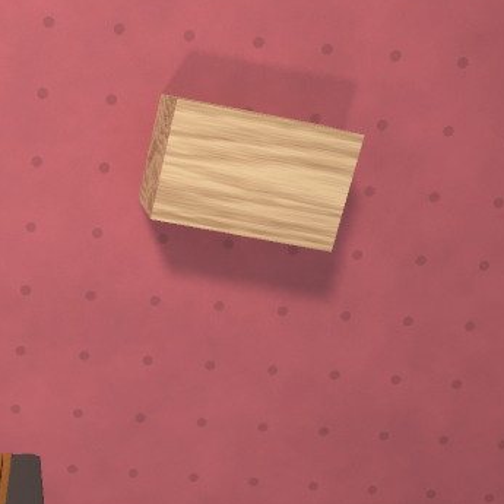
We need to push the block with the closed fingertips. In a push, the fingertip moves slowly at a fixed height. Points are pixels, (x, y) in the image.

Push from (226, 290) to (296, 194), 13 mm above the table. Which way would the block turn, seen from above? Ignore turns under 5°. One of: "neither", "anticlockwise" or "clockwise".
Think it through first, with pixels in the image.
In the image, it goes mostly up.
The center of mass is at (242, 169). Projected to the push's height, it's at (237, 166).
The push's line passes right of the center of mass.
Pushing up, right of the center of mass, turns it counterclockwise.
Answer: anticlockwise
